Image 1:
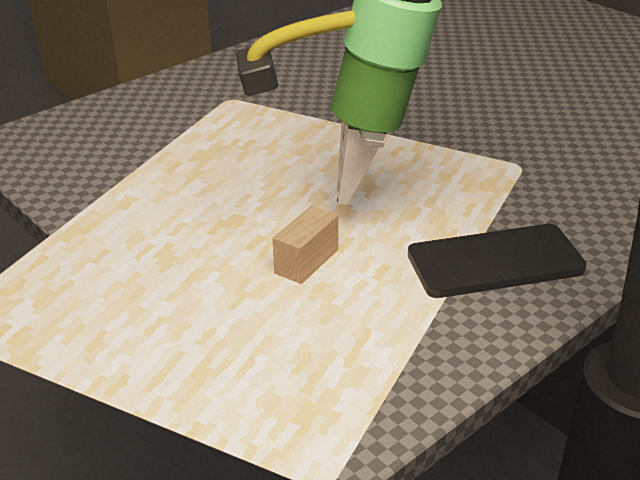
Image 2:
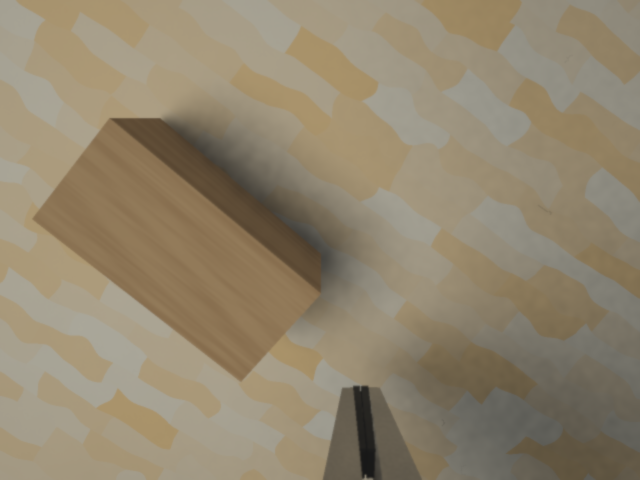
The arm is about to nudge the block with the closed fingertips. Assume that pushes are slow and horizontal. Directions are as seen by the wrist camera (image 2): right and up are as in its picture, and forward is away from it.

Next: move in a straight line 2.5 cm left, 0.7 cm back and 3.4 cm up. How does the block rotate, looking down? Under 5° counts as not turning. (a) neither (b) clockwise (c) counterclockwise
c
